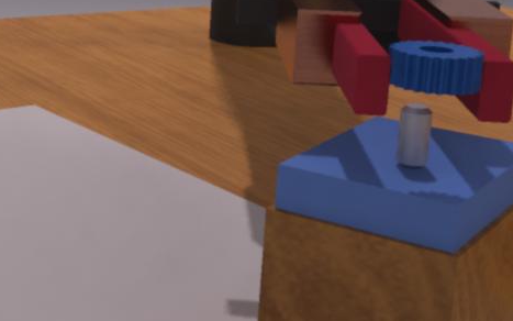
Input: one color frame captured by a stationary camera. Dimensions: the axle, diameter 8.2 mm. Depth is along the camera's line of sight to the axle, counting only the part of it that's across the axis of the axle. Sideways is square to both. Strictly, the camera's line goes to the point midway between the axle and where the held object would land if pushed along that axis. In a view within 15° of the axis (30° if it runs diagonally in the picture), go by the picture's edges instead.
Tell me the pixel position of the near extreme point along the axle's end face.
(416, 108)
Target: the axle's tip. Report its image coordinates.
(417, 105)
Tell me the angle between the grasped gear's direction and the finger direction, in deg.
90
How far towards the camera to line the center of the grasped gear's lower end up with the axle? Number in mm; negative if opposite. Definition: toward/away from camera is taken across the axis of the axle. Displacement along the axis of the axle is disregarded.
-14.6
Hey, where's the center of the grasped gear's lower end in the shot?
(432, 84)
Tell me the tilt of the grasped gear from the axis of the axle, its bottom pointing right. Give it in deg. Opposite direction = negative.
0
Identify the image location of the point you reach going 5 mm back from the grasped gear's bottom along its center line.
(434, 65)
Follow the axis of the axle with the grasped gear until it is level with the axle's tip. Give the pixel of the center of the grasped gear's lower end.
(428, 120)
